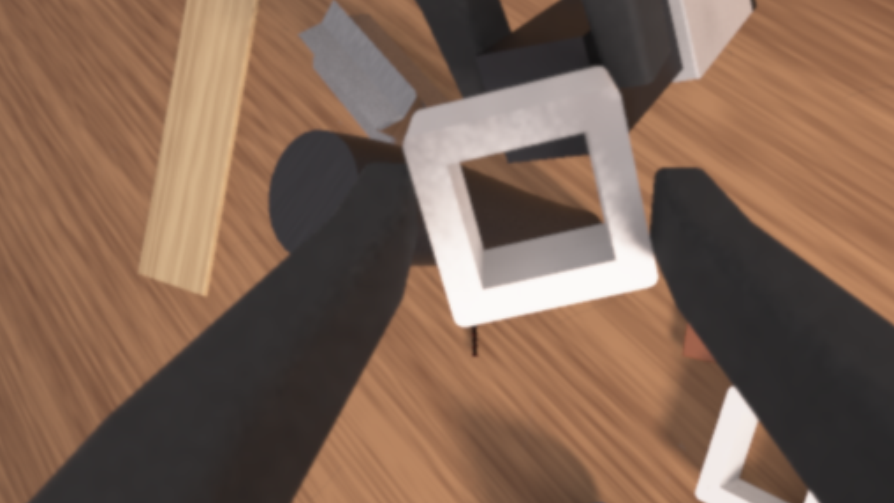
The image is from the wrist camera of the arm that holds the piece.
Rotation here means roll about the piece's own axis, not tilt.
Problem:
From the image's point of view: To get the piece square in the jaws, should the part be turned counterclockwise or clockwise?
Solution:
Clockwise
